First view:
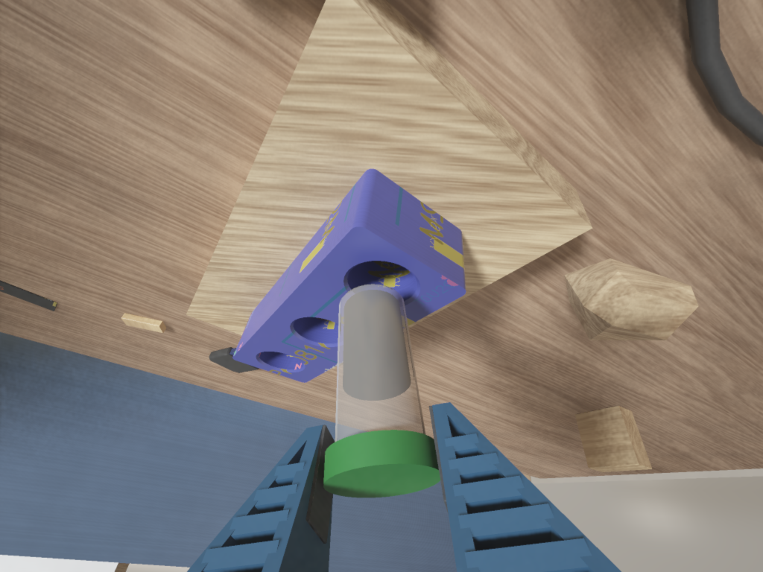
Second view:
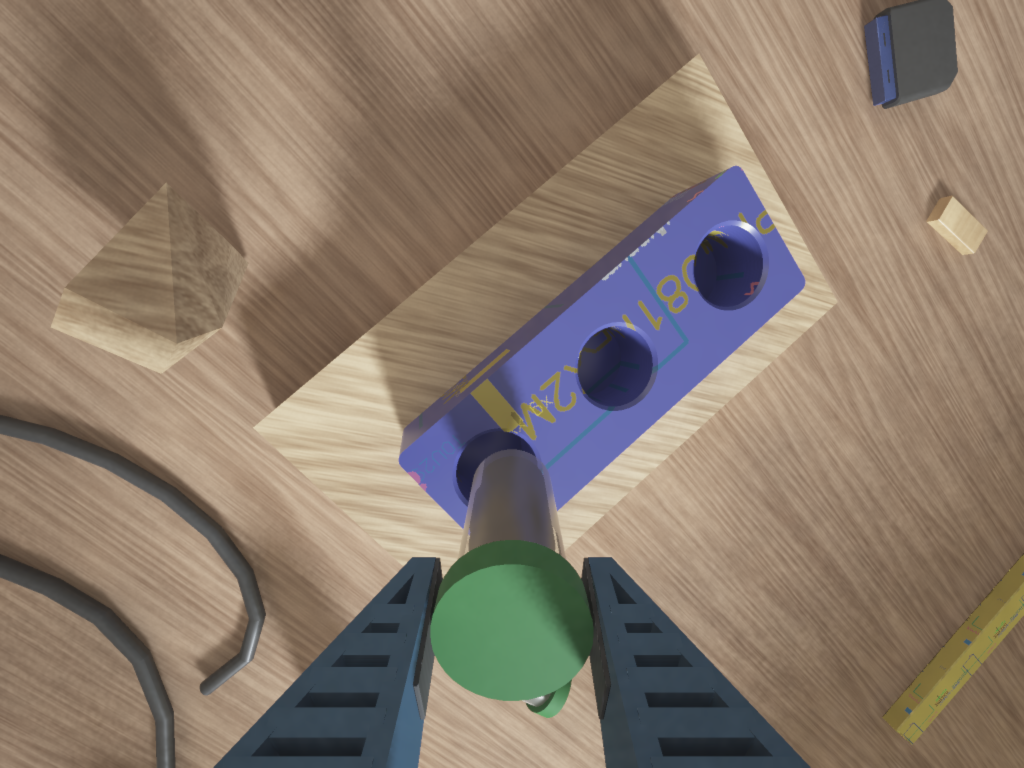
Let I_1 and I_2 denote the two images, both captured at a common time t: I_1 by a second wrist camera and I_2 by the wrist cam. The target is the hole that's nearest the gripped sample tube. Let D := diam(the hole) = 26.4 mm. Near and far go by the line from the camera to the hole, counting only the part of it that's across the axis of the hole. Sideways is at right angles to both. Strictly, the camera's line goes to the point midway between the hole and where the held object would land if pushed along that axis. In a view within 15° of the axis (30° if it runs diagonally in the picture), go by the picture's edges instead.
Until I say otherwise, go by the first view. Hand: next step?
Tilt the gripped sample tube's tail end 9° to the left and 9° away from the viewer, pivoting on its tip. Shift the gripped sample tube 2.6 mm to the right. Then slide it straight in.
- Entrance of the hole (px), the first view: (381, 286)
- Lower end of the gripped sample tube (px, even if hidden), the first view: (371, 305)
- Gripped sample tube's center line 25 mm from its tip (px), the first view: (375, 367)
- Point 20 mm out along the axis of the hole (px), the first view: (375, 333)
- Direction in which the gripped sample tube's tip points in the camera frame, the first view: [-0.07, -0.70, 0.71]
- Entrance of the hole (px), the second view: (498, 472)
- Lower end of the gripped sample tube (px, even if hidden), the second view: (511, 484)
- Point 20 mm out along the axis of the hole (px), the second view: (511, 498)
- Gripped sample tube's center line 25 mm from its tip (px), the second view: (511, 532)
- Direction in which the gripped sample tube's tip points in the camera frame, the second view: [0.00, -0.23, 0.97]
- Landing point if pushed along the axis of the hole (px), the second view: (506, 474)
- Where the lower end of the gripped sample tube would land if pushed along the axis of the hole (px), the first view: (374, 286)

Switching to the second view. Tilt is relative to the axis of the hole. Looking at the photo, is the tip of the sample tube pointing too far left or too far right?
It's pointing too far right.

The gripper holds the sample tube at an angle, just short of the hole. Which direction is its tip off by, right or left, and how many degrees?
Right, 13 degrees
